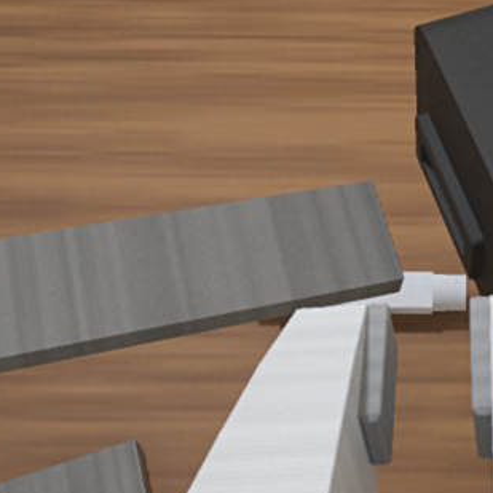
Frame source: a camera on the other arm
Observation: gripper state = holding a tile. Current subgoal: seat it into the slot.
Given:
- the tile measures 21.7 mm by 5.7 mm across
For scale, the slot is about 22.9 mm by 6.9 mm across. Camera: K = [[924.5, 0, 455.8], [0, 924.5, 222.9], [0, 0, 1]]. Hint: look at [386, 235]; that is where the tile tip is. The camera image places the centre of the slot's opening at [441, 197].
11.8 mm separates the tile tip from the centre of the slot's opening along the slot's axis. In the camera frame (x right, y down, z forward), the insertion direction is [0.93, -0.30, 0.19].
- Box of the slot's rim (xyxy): [420, 139, 464, 256]
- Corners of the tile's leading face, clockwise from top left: [372, 179], [405, 278], [400, 292], [369, 195]
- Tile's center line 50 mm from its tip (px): [107, 285]
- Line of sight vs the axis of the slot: 79°
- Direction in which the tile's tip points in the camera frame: [0.93, -0.17, 0.33]
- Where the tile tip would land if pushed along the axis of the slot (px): [444, 216]
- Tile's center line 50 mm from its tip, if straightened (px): [121, 319]

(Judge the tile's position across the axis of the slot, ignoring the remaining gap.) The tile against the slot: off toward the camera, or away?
away

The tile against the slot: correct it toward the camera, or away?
toward the camera

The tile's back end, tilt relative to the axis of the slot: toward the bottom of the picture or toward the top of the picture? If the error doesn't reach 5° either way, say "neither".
Up

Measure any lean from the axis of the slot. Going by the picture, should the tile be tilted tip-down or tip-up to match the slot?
tip-up

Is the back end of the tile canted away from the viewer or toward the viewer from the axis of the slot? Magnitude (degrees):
Toward, 8°

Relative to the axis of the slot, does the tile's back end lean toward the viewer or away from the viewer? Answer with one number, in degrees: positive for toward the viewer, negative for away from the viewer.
8
